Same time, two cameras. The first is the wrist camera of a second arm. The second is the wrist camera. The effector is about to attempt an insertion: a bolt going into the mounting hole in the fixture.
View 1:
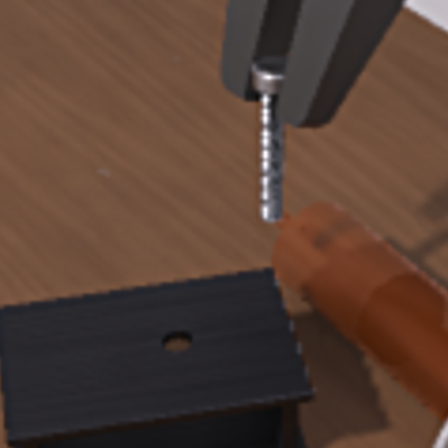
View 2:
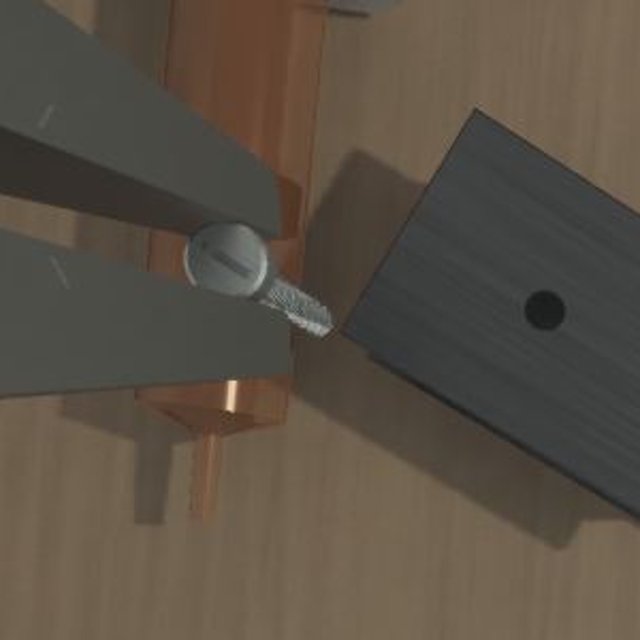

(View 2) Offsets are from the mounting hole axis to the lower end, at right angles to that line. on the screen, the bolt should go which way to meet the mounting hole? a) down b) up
b
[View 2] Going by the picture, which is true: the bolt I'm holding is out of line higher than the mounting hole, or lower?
lower
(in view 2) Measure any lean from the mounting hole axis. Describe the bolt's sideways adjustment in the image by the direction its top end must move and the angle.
Right, 3.0°
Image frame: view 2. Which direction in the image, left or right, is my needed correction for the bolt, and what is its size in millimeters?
Right, 26.6 mm
